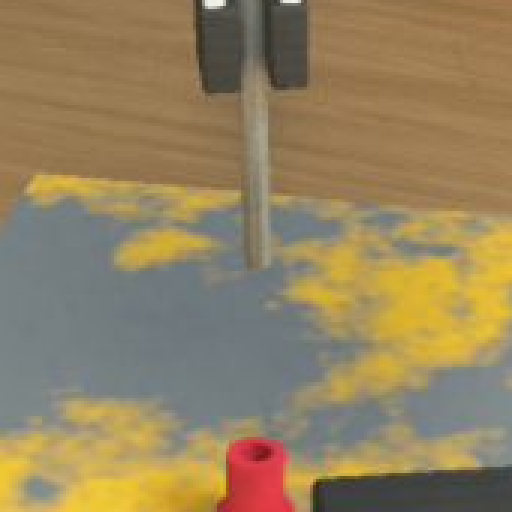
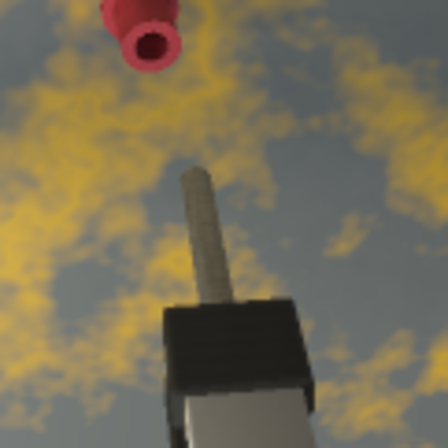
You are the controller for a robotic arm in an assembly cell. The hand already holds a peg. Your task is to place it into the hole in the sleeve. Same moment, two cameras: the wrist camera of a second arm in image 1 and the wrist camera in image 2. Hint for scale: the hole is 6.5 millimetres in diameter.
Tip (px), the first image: (257, 262)
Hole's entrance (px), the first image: (255, 452)
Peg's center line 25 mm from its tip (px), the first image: (253, 139)
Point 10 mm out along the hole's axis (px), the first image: (256, 407)
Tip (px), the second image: (195, 180)
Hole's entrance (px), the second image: (151, 47)
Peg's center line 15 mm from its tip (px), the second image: (206, 240)
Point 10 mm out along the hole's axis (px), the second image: (160, 76)
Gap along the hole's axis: 40.4 mm
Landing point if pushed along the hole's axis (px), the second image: (154, 46)
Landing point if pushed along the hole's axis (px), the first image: (255, 450)
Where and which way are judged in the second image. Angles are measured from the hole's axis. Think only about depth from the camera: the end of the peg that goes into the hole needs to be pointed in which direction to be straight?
Toward the camera
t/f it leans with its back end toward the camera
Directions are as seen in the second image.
true
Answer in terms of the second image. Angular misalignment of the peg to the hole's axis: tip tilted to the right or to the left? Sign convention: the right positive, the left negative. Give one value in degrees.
4.5
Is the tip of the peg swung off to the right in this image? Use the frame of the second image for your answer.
Yes.
